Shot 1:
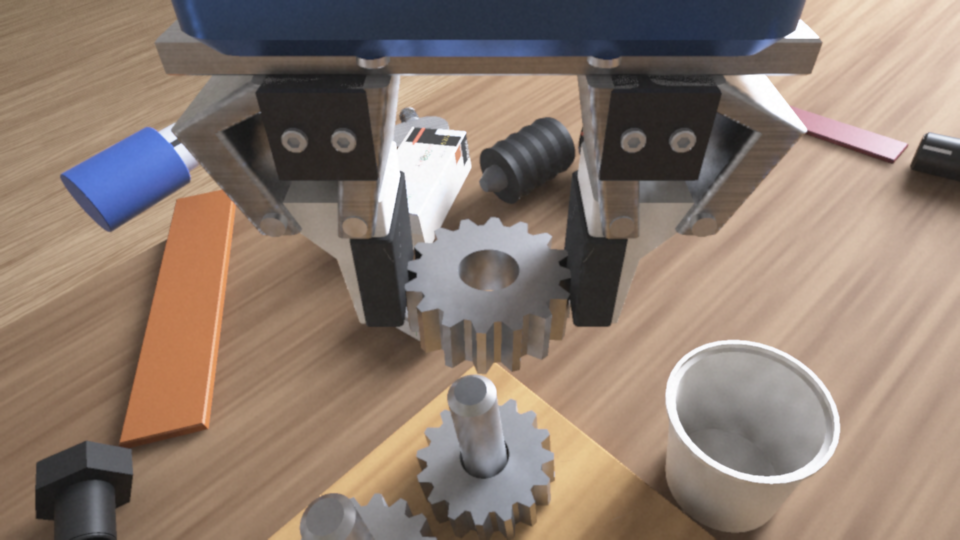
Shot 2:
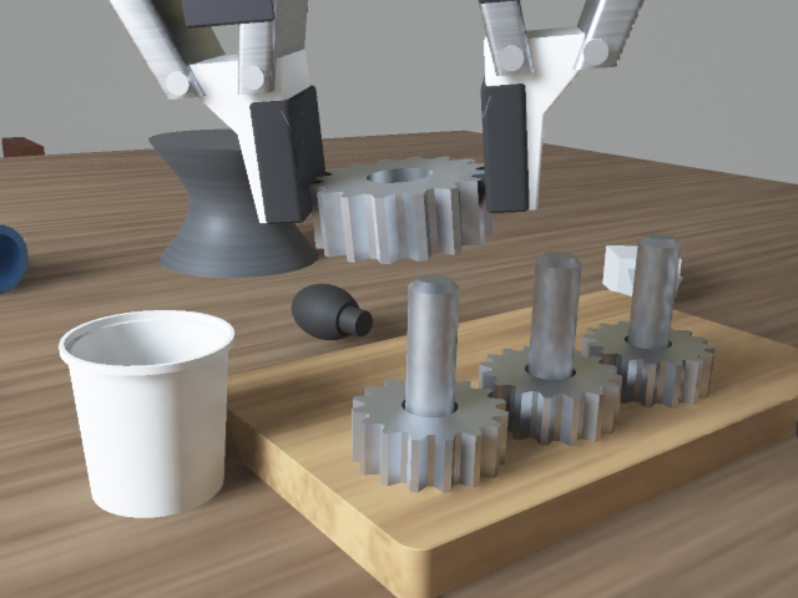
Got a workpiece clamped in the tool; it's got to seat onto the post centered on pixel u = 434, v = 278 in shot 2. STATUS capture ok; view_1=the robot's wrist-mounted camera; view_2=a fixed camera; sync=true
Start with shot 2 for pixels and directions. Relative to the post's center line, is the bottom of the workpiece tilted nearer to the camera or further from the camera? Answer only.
further
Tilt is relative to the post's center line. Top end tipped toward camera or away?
toward
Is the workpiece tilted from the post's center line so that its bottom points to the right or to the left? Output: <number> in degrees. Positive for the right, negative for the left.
+6
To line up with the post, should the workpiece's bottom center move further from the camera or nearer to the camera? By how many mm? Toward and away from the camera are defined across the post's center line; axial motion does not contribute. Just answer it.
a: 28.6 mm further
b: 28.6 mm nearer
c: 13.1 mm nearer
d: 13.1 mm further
d
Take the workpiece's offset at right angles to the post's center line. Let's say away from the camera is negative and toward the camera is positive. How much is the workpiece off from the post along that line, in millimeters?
+13.1 mm
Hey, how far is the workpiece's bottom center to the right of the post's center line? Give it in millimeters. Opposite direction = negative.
-7.0
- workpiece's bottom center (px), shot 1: [488, 310]
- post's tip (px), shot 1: [470, 390]
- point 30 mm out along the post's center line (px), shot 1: [453, 310]
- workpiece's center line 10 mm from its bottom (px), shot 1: [488, 280]
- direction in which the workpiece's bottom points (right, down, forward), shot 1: [0.00, 0.74, 0.67]
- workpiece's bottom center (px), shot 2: [404, 235]
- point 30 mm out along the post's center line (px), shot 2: [438, 150]
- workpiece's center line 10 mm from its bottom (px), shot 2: [400, 190]
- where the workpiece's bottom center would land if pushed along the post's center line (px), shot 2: [403, 294]
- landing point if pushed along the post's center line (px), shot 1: [493, 343]
